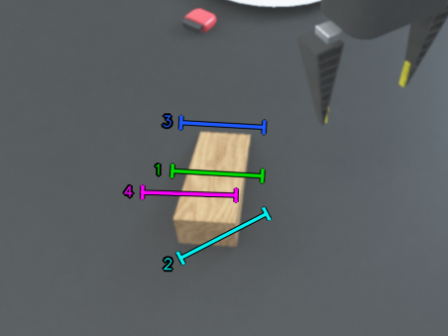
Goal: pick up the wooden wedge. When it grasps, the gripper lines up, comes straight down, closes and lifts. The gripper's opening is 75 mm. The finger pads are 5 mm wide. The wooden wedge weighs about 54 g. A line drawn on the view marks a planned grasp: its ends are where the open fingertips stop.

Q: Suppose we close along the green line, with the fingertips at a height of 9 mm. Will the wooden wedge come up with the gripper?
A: Yes
